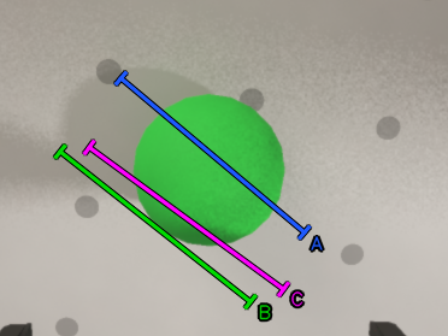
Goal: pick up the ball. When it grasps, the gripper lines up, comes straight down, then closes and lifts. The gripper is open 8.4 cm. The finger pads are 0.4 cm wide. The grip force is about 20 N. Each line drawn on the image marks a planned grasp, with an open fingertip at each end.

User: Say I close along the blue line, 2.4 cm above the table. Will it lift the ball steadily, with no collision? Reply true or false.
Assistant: true
